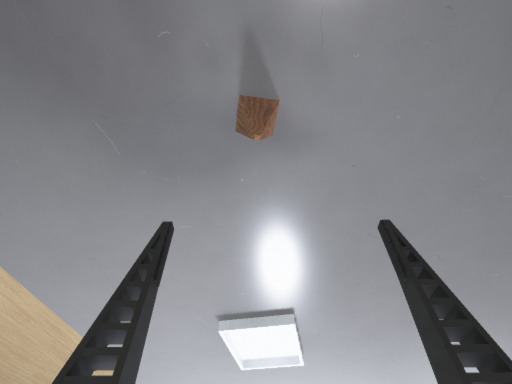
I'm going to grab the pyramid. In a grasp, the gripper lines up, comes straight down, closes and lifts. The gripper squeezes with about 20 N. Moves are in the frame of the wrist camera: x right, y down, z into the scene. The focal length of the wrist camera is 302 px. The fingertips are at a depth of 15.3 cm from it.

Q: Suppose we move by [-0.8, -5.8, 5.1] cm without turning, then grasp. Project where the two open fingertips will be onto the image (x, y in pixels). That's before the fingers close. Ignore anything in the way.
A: [181, 131] and [335, 130]

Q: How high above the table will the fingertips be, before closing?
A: 1.9 cm

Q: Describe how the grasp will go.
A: It's held firmly, and lifts cleanly.

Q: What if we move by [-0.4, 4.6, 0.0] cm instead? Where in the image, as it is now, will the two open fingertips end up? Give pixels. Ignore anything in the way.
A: [166, 315] and [371, 313]

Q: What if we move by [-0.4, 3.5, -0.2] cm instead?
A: [164, 296] and [372, 294]

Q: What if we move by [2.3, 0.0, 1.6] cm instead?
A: [221, 222] and [407, 220]
